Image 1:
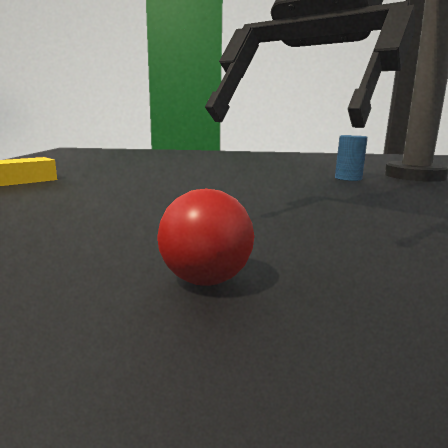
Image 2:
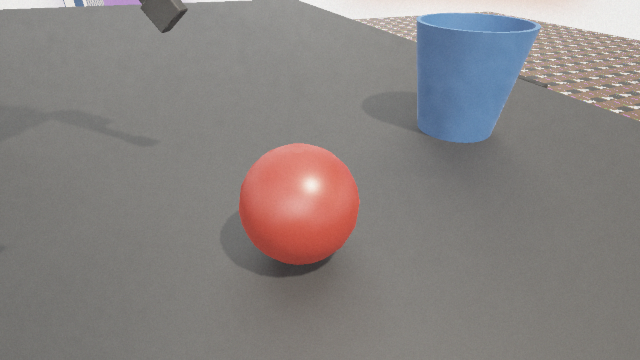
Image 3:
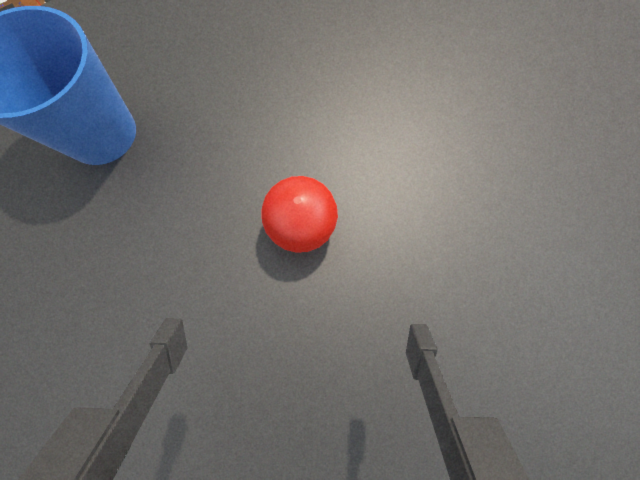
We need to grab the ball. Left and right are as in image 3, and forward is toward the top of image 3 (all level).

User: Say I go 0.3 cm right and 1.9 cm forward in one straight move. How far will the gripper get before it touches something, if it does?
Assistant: All the way
